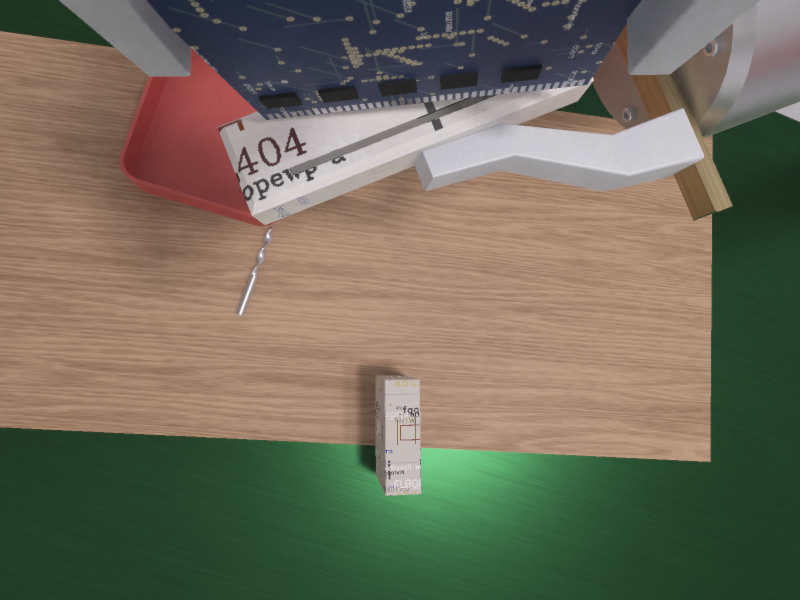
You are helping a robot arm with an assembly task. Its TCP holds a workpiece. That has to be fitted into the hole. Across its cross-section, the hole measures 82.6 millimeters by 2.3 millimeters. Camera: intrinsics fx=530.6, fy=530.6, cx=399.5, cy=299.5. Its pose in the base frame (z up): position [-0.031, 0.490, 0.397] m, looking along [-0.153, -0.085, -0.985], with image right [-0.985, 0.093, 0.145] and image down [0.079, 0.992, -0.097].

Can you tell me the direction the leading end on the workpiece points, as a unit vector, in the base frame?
[-0.25, -0.08, -0.97]

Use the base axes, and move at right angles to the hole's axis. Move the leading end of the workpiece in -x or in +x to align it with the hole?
-x

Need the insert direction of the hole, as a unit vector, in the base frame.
[-0.15, -0.04, -0.99]

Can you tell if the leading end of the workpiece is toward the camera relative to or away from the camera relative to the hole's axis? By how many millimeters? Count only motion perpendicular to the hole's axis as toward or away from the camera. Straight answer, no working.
away, 0.8 mm

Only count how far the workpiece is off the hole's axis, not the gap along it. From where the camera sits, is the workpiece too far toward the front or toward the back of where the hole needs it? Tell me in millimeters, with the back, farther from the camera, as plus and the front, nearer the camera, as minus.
+0.8 mm

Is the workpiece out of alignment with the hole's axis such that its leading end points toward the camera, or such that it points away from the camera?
away

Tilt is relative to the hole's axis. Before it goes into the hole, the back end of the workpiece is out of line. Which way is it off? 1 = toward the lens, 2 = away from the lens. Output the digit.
1

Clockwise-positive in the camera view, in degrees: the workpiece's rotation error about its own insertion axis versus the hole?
17.7°

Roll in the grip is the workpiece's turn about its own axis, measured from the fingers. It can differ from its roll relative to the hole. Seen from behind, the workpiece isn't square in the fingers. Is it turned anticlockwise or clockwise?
anticlockwise

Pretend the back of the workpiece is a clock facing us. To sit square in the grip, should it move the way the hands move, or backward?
It should move the way the hands move, 4.2°.

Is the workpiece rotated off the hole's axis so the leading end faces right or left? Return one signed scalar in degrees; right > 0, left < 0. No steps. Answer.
4.6

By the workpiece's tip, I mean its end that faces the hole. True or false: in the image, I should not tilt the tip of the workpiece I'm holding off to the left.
False
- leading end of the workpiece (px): (422, 100)
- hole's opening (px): (433, 116)
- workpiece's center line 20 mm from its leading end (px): (417, 66)
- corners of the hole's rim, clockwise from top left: (292, 167), (569, 57), (572, 65), (295, 174)
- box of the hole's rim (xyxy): [292, 57, 572, 174]
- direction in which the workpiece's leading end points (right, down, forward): [0.09, -0.01, 1.00]
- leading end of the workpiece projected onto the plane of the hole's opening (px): (421, 111)
